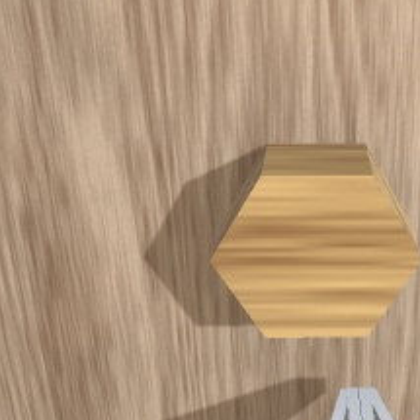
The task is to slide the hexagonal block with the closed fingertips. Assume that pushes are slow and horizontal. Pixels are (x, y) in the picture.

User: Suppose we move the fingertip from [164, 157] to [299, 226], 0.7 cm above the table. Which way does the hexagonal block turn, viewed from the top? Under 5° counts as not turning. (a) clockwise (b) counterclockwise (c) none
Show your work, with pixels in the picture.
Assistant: In the picture, it goes mostly right.
The center of mass is at [316, 238].
The push's line passes through the center of mass.
Pushing right, through the center of mass, slides it with almost no turn.
Answer: c
